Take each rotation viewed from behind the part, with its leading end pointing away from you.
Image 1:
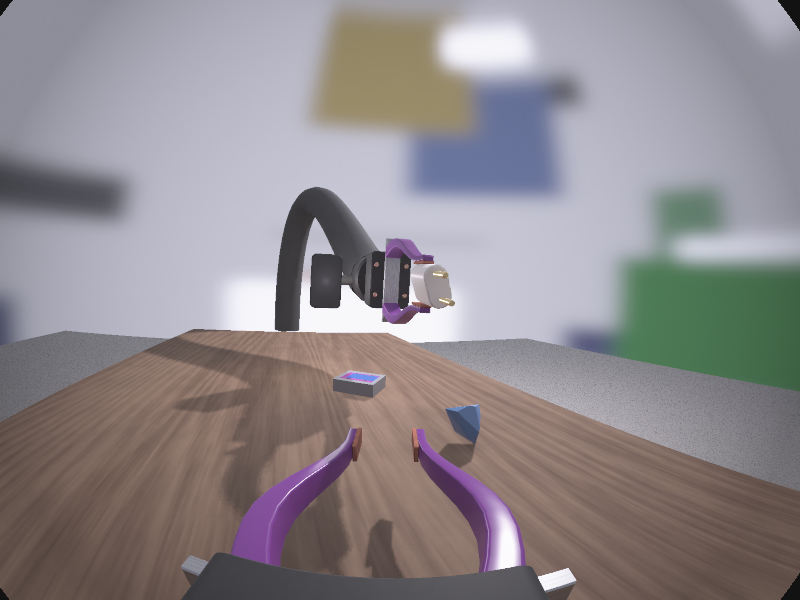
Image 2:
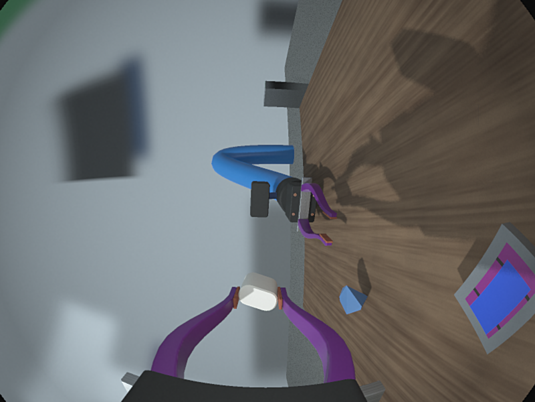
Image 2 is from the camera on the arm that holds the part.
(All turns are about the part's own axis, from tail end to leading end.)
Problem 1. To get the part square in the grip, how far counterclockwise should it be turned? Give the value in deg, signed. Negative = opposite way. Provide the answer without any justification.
19
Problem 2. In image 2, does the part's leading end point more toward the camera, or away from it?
Away
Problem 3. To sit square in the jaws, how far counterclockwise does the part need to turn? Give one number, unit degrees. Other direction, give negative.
19
